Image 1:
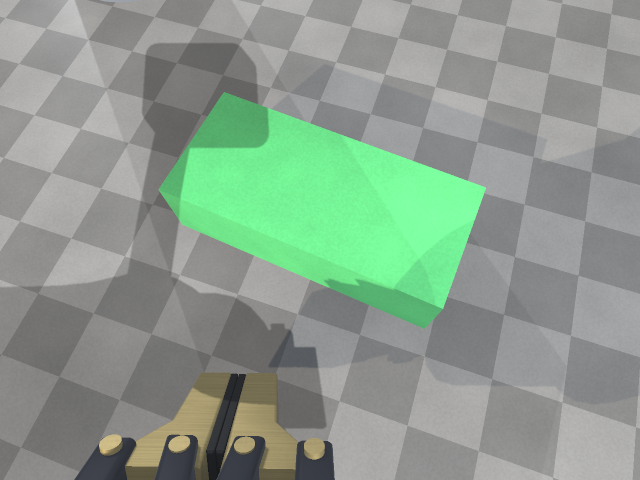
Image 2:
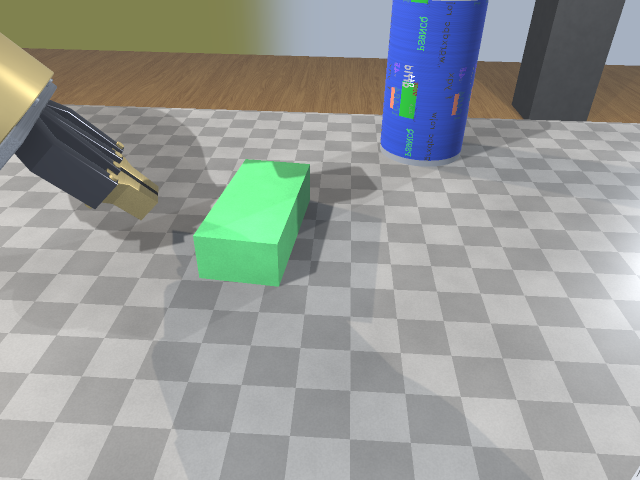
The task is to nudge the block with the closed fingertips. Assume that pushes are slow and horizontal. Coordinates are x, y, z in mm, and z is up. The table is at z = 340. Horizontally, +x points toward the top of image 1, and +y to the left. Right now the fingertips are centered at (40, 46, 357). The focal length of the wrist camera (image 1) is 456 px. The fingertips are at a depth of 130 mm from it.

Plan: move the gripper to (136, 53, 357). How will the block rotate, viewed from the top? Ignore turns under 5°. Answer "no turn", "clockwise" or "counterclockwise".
clockwise

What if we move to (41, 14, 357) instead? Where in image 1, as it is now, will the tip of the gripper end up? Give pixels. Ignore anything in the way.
(350, 392)
